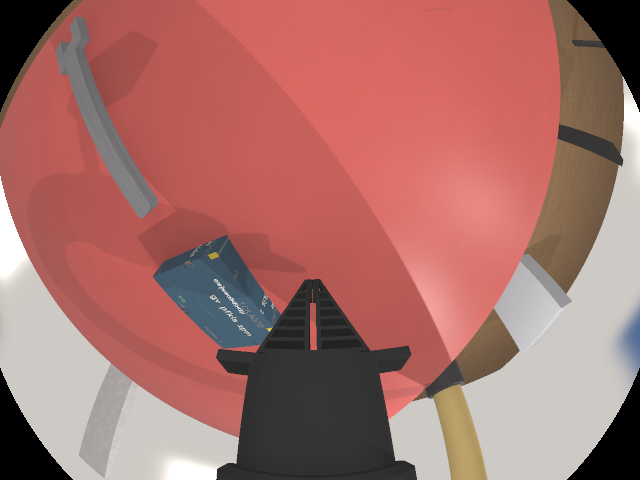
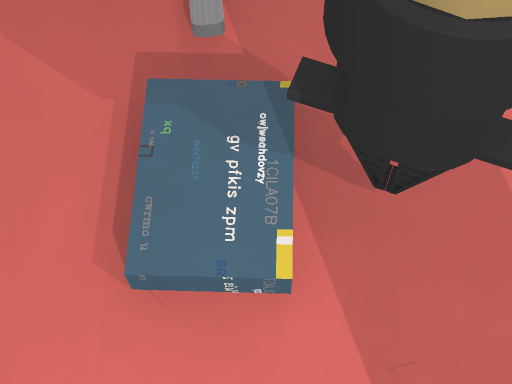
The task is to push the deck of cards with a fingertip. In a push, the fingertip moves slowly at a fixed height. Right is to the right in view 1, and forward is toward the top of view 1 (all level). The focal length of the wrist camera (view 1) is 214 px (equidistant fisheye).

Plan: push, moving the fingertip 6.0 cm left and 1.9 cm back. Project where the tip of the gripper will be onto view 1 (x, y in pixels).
(235, 299)

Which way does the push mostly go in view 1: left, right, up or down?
left

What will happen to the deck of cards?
It slides along with almost no turn.
